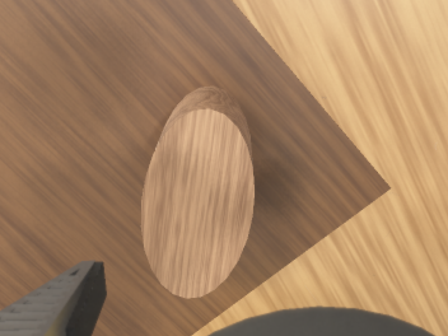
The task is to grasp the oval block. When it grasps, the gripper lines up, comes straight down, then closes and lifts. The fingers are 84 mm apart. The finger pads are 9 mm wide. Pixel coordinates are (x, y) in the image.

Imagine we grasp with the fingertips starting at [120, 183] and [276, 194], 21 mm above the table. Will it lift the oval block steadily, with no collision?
Yes
